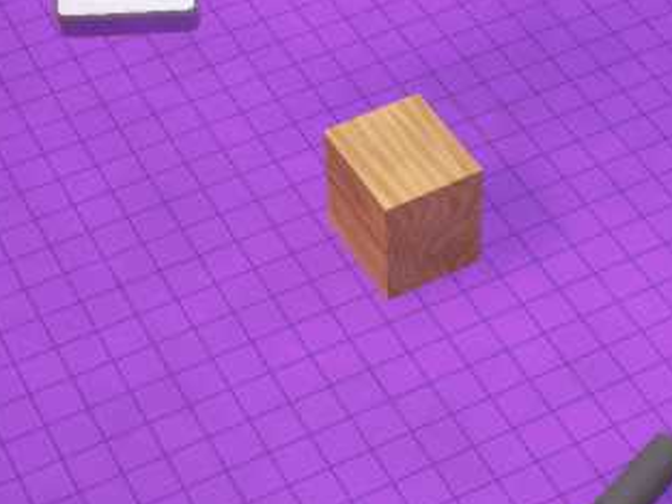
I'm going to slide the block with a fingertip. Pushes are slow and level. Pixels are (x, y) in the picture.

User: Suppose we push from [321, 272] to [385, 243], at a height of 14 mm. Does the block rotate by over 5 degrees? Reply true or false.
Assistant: true
